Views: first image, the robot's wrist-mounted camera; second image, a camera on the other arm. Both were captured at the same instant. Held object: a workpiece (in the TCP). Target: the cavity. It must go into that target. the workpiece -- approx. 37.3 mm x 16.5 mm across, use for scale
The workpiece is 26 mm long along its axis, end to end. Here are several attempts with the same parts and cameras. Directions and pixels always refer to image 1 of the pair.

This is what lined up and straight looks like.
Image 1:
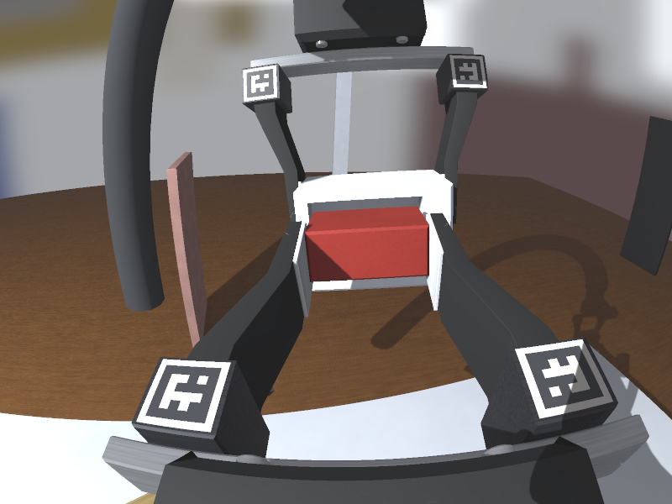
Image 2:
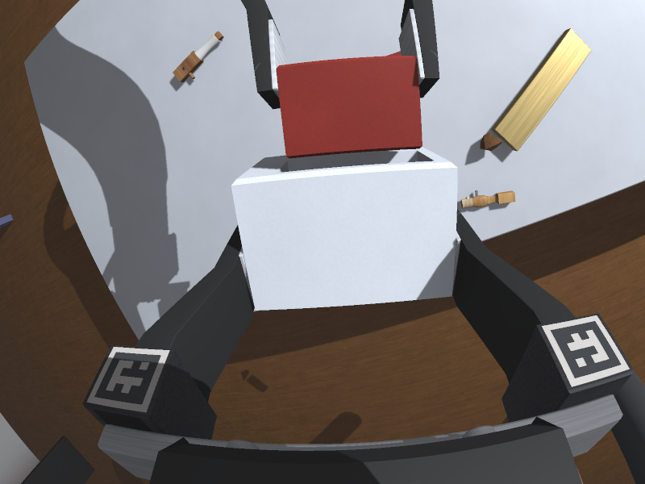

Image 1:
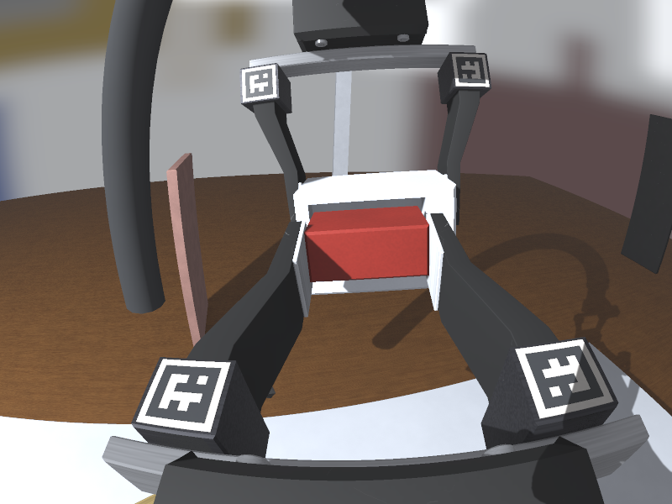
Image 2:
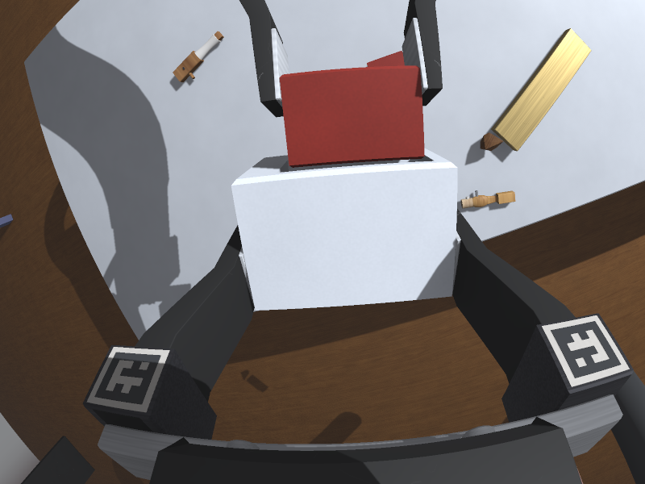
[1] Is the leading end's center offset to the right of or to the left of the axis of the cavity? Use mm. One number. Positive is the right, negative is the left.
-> -1

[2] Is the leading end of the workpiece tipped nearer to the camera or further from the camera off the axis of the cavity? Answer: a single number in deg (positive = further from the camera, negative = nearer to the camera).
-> 0

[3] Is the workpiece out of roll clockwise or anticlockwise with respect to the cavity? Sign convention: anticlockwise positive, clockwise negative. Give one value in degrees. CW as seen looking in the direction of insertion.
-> 0
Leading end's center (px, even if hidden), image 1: [367, 230]
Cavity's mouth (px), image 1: [368, 229]
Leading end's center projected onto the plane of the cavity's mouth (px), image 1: [367, 229]

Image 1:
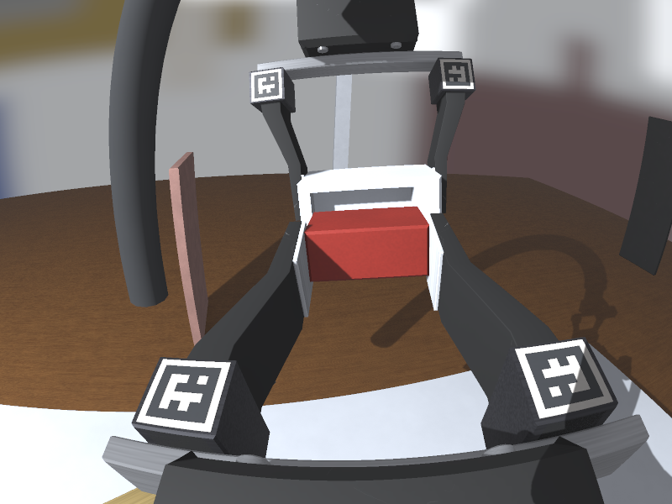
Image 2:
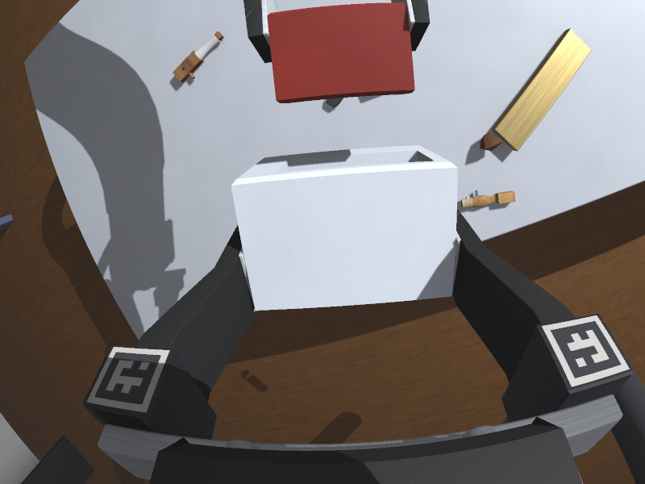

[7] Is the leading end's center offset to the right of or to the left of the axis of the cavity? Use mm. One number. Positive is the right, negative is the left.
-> 1

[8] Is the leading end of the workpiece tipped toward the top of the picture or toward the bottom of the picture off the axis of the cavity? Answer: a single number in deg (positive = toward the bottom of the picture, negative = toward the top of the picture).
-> 0

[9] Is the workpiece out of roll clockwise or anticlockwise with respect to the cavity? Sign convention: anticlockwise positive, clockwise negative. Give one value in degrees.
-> 0

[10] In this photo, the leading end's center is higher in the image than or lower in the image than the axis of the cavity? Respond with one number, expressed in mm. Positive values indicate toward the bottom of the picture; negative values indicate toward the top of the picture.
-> 1
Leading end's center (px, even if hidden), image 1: [366, 230]
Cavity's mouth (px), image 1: [363, 215]
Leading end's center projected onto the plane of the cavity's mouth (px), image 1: [366, 217]
